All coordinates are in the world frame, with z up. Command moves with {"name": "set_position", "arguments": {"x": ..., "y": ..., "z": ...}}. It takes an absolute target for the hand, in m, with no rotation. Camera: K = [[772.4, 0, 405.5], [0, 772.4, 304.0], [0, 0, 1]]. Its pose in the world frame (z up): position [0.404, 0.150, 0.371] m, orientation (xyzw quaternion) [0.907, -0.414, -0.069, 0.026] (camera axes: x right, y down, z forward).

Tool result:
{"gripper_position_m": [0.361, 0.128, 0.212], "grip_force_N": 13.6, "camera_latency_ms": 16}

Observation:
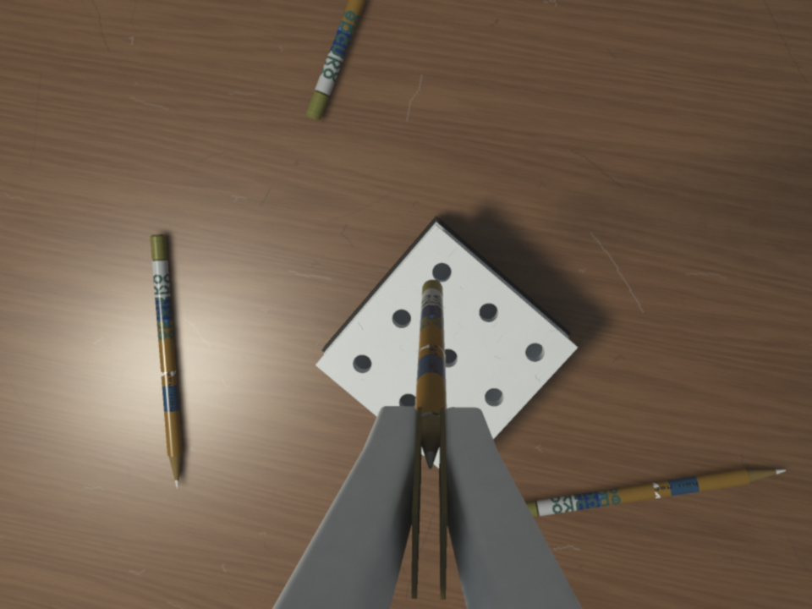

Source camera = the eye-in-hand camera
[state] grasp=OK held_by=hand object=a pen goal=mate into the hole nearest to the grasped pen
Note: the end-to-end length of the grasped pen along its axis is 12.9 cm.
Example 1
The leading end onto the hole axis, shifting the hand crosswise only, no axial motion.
{"name": "set_position", "arguments": {"x": 0.363, "y": 0.125, "z": 0.212}}
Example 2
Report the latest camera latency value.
16 ms
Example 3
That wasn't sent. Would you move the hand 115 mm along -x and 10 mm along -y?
{"name": "set_position", "arguments": {"x": 0.246, "y": 0.118, "z": 0.212}}
